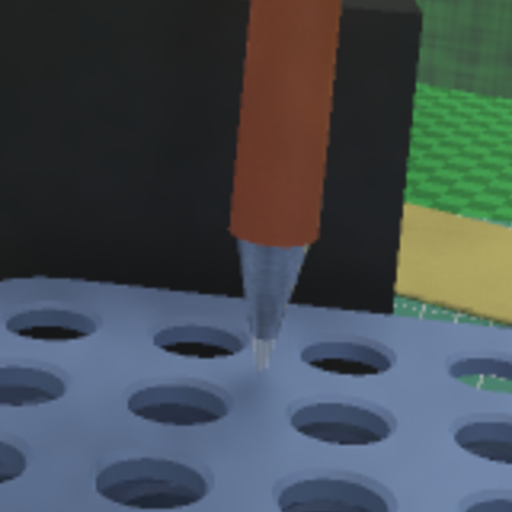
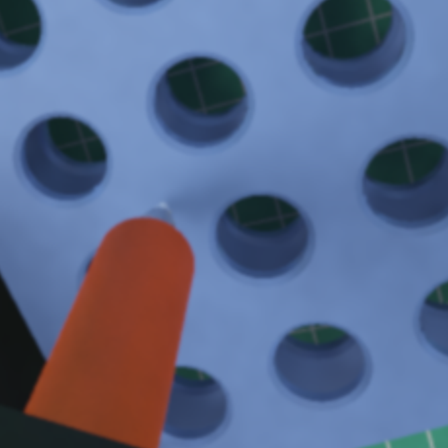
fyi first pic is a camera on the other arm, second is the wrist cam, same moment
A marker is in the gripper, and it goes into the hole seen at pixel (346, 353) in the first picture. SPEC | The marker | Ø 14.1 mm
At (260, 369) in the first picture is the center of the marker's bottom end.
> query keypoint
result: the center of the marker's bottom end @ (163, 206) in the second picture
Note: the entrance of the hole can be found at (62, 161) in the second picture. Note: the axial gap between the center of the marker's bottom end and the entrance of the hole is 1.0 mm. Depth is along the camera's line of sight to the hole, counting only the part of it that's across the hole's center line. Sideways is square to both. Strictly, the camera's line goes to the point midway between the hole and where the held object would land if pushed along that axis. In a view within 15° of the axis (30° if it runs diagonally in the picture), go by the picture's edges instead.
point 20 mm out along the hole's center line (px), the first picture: (357, 236)
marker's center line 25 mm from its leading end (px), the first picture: (275, 215)
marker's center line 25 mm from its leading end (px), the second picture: (143, 270)
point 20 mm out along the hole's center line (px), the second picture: (33, 203)
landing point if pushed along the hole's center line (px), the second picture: (164, 204)
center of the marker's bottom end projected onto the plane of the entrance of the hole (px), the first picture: (259, 375)
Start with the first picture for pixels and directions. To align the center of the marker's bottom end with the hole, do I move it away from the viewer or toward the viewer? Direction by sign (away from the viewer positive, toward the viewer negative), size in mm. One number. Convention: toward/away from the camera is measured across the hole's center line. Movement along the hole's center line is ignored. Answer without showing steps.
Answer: +12
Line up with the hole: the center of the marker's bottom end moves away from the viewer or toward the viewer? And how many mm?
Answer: 12 mm away
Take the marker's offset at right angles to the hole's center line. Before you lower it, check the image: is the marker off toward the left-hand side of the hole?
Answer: Yes
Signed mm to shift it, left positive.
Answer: -14 mm
